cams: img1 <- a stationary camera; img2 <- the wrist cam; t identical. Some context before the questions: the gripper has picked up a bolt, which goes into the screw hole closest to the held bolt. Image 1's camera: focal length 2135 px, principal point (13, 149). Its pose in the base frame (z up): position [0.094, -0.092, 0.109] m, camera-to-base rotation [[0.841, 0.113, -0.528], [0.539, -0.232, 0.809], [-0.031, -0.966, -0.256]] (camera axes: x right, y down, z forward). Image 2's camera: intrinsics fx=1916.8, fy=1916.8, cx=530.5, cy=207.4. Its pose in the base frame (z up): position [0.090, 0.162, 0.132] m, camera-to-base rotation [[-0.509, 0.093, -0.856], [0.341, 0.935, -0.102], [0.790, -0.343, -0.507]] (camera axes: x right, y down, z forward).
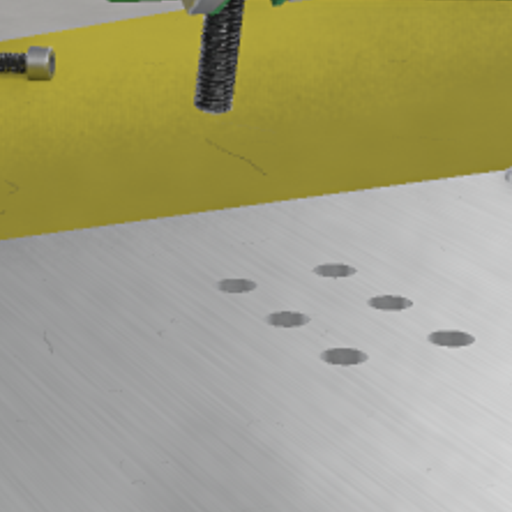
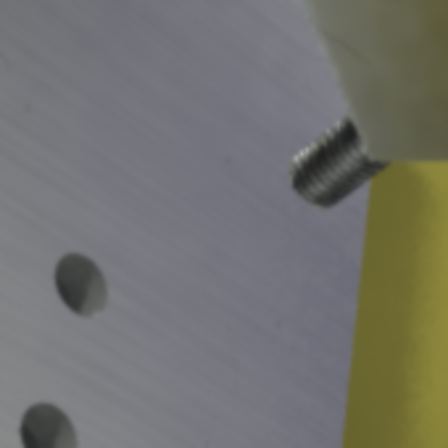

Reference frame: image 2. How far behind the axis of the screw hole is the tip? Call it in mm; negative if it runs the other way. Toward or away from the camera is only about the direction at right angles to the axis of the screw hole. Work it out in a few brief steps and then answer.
Image 2: tip at (313, 181), screw hole at (81, 285)
Image 1: tip at (212, 106), screw hole at (235, 285)
Let g be the gap along the axis, d the offset away from image 2's camera, and s the offset downward in image 2
s ≈ 0.6 mm
In image 2 it looks 19.0 mm out along the axis: 0.73 g + 0.69 d = 19.0
In image 1 it looks -2.7 mm across the axis (right is positive): -0.96 d + 0.28 s = -2.7
Solving: g = 23.2 mm, d = 3.0 mm
So: +3.0
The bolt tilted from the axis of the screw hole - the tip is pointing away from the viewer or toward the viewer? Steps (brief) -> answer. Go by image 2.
Tip at (313, 181)
10 mm back along its center line: (390, 122)
If it were straight, that would be at (412, 134)
The difference has a component of 12.0 px toward the viewer
At about 7.4 px/mm, that's 12.0 / 7.4 = 1.6 mm
Its back end leans asin(1.6 / 10) = 9° that way, so its tip points away from the viewer
So: Away
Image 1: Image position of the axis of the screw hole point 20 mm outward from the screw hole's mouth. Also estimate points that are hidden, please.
(234, 133)
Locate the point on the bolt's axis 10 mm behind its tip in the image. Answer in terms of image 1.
(221, 32)
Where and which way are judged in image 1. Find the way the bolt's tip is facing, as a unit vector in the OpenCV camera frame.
[-0.06, 0.89, 0.44]
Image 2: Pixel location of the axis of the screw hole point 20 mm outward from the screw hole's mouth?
(257, 200)
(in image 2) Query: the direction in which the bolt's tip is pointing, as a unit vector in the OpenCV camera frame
[-0.64, 0.43, 0.64]
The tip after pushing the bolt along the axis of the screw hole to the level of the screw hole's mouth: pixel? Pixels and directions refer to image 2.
(107, 280)
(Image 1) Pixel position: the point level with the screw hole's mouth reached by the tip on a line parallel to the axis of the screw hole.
(214, 282)
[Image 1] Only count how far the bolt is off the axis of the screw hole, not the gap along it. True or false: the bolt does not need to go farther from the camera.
True
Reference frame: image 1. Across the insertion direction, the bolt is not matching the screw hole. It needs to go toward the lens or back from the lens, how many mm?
Toward the lens, 1.4 mm.
